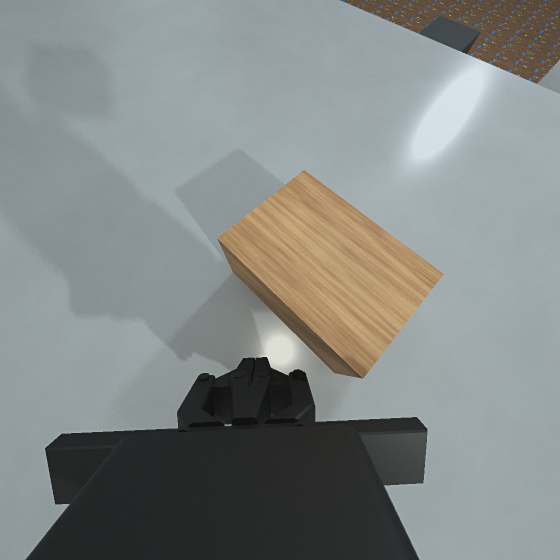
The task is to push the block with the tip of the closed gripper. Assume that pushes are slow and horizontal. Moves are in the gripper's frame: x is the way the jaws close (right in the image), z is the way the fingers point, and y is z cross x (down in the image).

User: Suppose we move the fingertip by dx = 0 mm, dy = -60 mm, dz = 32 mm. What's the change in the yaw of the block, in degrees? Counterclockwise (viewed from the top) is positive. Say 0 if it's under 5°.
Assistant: -27

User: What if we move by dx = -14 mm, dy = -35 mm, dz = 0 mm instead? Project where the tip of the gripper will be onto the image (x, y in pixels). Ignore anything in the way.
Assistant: (226, 310)

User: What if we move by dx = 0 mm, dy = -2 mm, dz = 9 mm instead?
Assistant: (256, 360)

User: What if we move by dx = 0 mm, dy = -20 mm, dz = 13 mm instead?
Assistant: (255, 327)

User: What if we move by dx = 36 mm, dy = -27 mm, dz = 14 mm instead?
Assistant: (317, 313)
